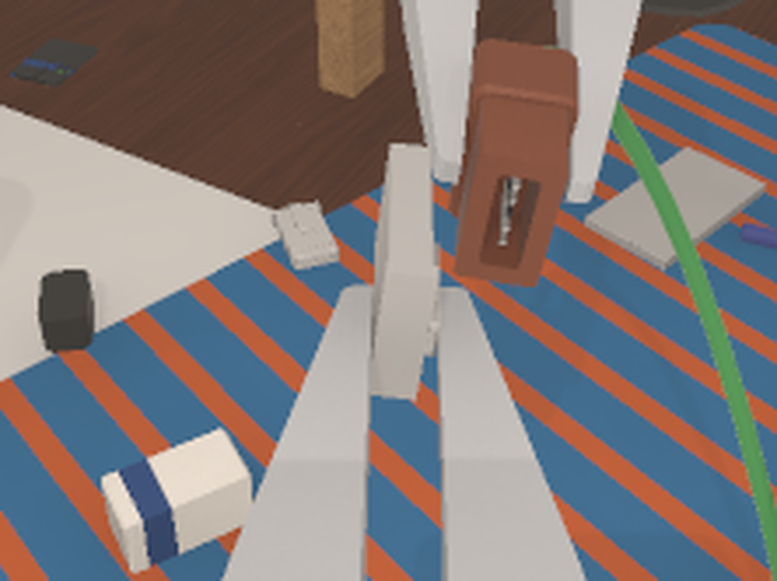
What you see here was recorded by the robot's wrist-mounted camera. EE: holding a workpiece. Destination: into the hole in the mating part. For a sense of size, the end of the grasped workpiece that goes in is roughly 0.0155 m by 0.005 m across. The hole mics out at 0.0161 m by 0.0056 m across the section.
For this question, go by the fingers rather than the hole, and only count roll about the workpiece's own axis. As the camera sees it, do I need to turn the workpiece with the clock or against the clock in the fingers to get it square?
against

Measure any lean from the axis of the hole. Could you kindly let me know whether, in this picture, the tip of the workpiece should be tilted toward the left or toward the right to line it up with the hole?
The tip should be tilted toward the right.

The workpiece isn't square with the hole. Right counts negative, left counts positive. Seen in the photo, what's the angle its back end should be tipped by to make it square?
5°

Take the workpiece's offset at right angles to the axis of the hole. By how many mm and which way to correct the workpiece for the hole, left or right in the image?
13.8 mm right

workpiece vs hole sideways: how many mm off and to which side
13.8 mm, left

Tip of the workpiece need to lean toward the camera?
Yes

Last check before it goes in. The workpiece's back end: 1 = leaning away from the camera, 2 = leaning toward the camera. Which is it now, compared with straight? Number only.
2

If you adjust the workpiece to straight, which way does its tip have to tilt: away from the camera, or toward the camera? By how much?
Toward the camera, 9 degrees

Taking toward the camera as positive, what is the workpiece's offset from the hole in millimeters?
5.8 mm
